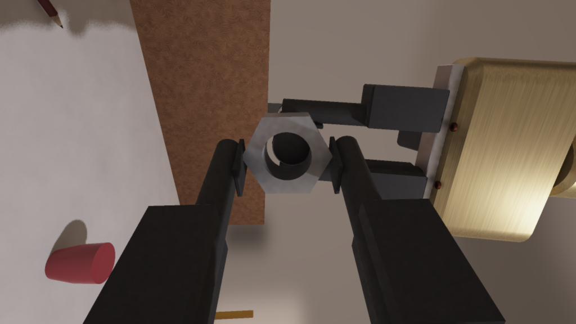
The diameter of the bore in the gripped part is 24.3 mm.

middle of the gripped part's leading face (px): [288, 147]
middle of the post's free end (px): [292, 146]
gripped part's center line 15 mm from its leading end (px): [287, 154]
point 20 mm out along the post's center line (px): [293, 157]
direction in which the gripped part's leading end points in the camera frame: [0.04, -0.29, 0.96]
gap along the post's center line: 1.8 mm
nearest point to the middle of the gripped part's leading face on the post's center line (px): [292, 147]
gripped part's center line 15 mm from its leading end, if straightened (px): [288, 155]
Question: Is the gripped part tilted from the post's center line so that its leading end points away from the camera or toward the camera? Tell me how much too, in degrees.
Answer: 2° away
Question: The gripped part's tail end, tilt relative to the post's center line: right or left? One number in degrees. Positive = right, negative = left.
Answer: -2
